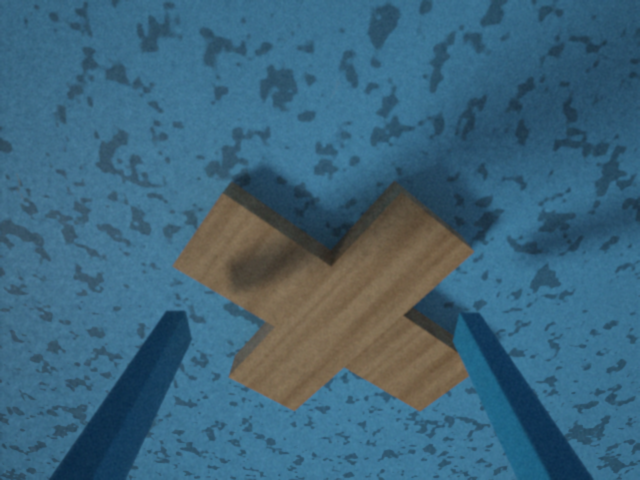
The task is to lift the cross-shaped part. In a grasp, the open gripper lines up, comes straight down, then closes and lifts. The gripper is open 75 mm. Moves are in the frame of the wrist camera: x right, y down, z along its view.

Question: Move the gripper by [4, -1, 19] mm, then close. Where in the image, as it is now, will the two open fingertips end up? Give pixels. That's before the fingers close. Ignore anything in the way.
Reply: [223, 307] and [446, 309]

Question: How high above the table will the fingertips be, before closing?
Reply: 7 mm

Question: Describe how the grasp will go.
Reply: It's held firmly, and lifts cleanly.
